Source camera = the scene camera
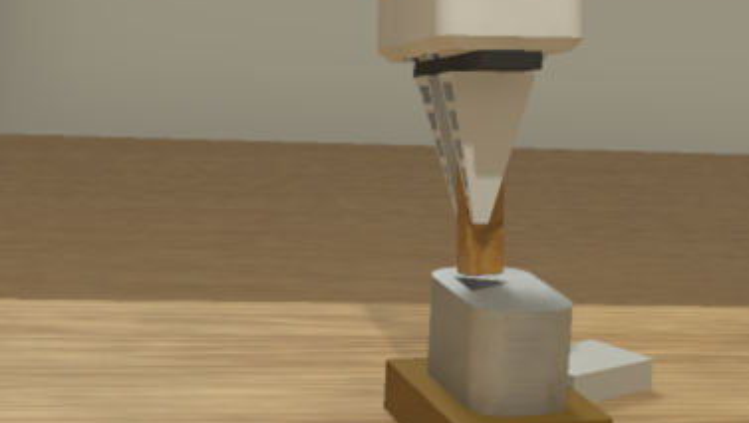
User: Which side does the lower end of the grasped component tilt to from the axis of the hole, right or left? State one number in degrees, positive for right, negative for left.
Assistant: 3
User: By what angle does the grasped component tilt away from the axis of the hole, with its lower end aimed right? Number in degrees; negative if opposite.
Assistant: 3
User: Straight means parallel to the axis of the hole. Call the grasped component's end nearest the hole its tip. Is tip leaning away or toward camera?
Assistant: toward
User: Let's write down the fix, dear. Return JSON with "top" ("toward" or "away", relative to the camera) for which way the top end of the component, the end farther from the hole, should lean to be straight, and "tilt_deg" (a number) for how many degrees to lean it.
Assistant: {"top": "toward", "tilt_deg": 9}
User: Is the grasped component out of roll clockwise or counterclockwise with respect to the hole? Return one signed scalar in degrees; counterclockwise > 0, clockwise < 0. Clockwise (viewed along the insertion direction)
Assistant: -7
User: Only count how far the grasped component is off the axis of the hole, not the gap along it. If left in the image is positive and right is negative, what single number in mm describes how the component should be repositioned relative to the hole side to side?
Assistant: -1 mm
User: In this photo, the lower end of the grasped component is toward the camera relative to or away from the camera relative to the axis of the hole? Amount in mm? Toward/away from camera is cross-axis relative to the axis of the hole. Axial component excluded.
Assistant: Unclear from this view: probably between 9 mm toward and 3 mm away. A closer look or another angle would help.
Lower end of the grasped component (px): (475, 274)
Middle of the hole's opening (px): (479, 282)
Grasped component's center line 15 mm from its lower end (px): (475, 229)
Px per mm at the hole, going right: 3.0
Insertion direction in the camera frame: [-0.06, 0.99, 0.16]
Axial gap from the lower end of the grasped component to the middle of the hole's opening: 3 mm
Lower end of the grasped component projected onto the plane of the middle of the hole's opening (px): (475, 283)
